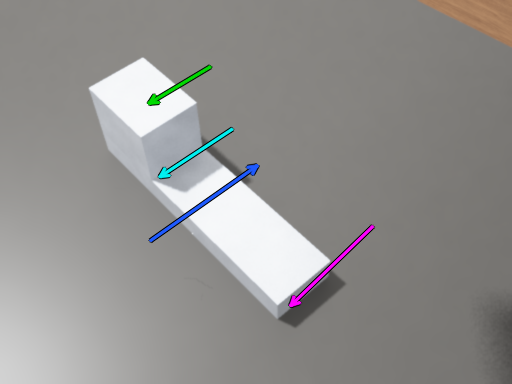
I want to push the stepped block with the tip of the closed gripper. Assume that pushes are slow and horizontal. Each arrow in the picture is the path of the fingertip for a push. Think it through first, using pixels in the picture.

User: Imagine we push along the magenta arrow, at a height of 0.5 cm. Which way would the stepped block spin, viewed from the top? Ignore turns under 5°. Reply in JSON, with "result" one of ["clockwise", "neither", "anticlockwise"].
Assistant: Center of mass: (182, 165)
Path: (372, 226) to (290, 305)
Looking along the push, its line passes 9.9 cm left of the center of mass.
Pushing on the left turns it clockwise.
Answer: {"result": "clockwise"}
